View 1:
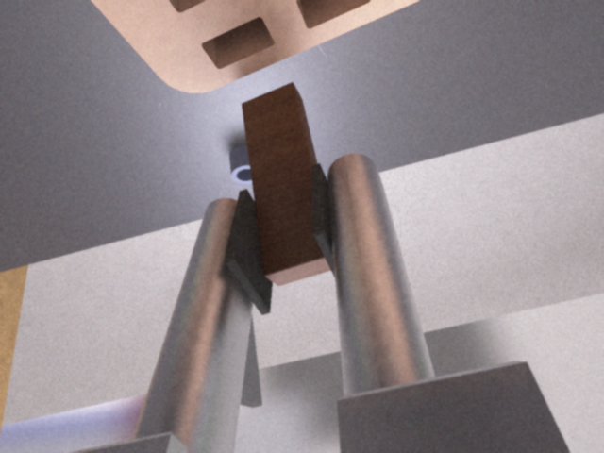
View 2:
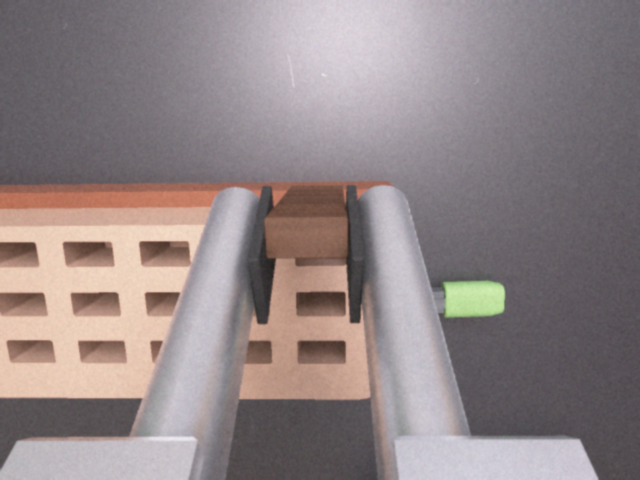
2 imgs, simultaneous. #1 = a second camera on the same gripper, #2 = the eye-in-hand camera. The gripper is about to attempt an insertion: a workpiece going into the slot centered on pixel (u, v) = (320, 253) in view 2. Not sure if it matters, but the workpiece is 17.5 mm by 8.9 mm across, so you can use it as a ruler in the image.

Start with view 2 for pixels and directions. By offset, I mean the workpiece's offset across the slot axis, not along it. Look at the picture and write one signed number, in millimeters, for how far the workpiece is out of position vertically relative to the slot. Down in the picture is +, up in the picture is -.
-20.1 mm
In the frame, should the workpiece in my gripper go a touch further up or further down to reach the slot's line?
down
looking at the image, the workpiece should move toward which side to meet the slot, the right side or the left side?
the right side
